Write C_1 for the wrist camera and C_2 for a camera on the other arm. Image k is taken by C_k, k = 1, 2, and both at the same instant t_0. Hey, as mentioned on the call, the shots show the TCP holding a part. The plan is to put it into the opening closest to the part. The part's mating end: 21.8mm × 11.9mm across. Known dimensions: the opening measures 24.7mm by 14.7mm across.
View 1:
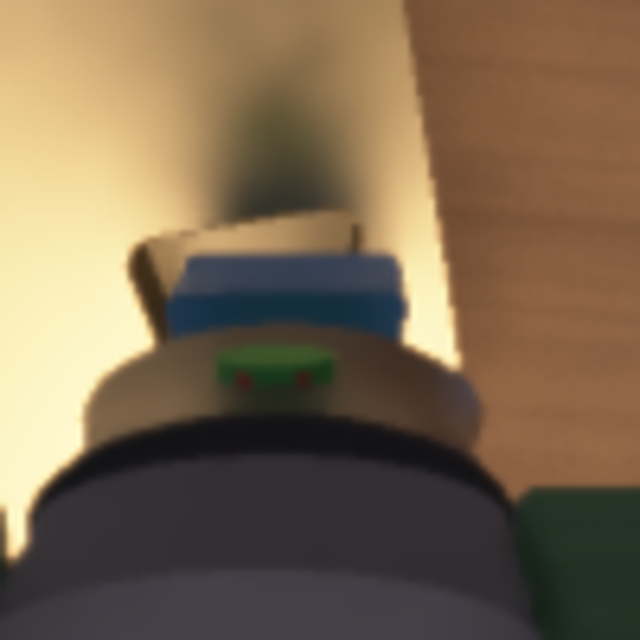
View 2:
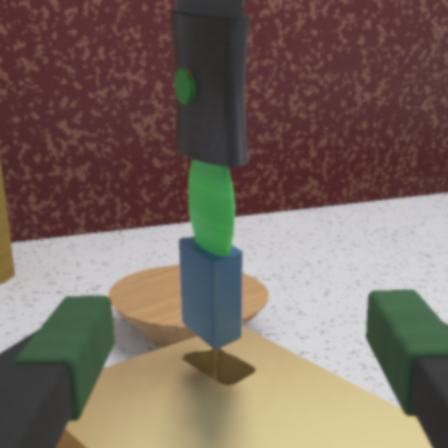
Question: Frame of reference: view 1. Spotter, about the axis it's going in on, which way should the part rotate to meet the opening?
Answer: Counterclockwise

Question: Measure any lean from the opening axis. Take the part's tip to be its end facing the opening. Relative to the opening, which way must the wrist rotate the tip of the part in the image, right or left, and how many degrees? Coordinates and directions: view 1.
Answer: Left, 2 degrees

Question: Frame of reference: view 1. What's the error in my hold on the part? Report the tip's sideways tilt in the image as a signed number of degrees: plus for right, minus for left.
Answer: 2°

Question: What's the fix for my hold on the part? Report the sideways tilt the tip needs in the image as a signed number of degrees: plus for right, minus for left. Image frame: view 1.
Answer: -2°

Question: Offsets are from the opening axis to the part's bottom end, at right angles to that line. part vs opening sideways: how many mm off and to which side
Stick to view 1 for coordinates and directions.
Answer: 4.4 mm, right

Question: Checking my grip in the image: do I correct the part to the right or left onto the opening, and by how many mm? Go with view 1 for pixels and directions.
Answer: Left, 4.4 mm

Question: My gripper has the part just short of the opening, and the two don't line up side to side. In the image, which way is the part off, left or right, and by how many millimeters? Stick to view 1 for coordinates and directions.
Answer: Right, 4.4 mm

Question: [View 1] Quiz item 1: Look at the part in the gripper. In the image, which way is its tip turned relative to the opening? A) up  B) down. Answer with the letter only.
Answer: B
